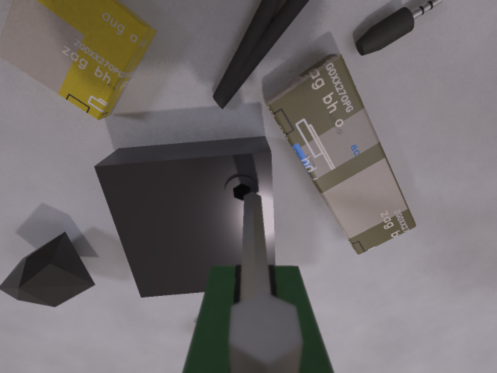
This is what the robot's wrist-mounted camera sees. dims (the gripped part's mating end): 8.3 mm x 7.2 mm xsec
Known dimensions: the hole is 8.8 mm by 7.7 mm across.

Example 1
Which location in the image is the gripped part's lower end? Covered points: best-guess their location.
[252, 199]

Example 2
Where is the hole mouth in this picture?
[242, 192]

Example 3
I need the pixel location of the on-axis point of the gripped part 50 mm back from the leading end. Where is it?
[255, 296]

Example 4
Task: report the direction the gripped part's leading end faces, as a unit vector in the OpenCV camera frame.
[0.00, -0.43, 0.90]

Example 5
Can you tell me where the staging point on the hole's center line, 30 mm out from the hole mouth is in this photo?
[243, 233]

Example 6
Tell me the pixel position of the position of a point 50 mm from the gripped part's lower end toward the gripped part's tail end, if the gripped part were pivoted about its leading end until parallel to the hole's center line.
[263, 296]

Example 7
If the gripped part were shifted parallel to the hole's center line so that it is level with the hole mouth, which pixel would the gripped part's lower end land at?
[251, 194]

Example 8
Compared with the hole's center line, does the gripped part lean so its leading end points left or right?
Right

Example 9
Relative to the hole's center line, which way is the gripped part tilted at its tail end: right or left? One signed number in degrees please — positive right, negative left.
-2

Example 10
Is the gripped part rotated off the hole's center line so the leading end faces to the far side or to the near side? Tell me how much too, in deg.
0 degrees

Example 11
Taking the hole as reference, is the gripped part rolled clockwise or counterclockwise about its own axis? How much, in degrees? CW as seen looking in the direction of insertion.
Clockwise, 4 degrees

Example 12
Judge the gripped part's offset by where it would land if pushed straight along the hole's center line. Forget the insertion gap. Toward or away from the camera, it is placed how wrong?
Too far away from the camera

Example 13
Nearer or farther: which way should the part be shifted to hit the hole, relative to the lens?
Nearer
